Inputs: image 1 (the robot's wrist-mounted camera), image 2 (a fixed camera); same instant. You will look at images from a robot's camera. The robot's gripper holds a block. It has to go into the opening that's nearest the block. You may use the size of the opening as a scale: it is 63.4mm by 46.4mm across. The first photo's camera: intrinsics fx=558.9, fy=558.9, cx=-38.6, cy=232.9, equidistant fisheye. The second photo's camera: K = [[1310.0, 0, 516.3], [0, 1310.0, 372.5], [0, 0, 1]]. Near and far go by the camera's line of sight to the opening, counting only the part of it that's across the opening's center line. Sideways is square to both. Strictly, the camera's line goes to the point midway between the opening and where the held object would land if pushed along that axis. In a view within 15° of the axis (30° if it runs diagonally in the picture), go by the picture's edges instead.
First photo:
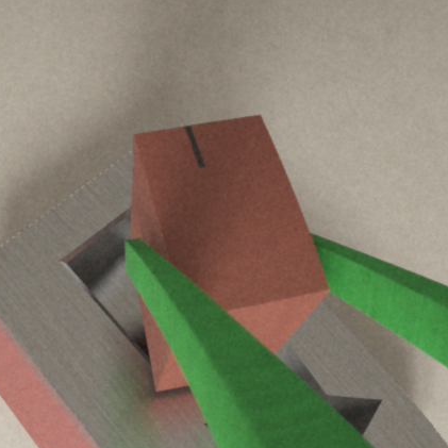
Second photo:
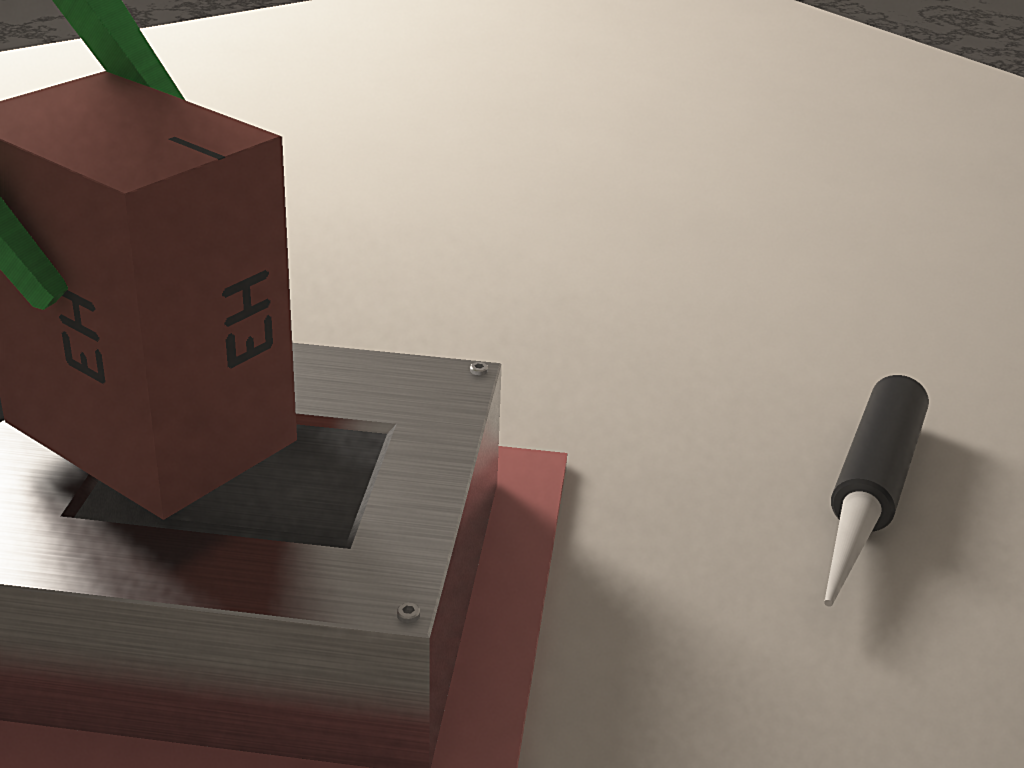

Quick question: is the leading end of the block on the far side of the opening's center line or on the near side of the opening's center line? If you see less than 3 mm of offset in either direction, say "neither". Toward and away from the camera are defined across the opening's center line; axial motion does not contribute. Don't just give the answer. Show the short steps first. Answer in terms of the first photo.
The first photo: leading end at (192, 310), opening at (156, 281)
The second photo: leading end at (150, 431), opening at (237, 467)
Let g be the gap along the axis, d the offset away from the first photo's camera, and s the offset to the right in the first photo
s ≈ 17.7 mm
In the first photo it looks -8.3 mm out along the axis: 0.41 g + 0.91 d - 0.09 s = -8.3
In the second photo it looks 10.6 mm out along the axis: 0.81 g - 0.57 d - 0.12 s = 10.6
Solving: g = 8.0 mm, d = -11.0 mm
Answer: near side
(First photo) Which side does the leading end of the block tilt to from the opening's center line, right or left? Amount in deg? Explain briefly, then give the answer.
Leading end at (192, 310)
50 mm back along its center line: (213, 252)
If it were straight, that would be at (215, 253)
The difference has a component of 1.7 px left
At about 3.16 px/mm, that's 1.7 / 3.16 = 0.5 mm
Its tail end leans asin(0.5 / 50) = 1° that way, so its leading end points right
Answer: right, 1°
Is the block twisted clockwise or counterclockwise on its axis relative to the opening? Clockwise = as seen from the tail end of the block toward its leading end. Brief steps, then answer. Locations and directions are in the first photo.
Across its leading end, its midline runs from (142, 319) to (241, 301)
Matched to the opening, that would run from (154, 343) to (228, 279)
So it's rolled about 30° clockwise
Answer: clockwise
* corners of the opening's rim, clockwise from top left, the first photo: (65, 261), (146, 199), (247, 301), (164, 374)
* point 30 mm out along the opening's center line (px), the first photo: (162, 248)
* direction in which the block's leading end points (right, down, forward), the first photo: [0.24, 0.48, 0.84]
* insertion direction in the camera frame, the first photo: [0.23, 0.47, 0.85]
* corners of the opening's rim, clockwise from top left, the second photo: (146, 402), (387, 427), (343, 542), (72, 512)
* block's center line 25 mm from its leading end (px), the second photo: (140, 342)
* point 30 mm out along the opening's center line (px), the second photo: (228, 361)
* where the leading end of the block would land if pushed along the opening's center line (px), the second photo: (154, 458)
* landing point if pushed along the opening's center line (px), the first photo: (190, 317)
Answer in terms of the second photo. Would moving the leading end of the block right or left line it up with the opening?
right
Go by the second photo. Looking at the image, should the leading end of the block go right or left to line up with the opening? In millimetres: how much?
right, 19.2 mm
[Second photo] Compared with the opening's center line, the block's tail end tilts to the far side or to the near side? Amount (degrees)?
0°
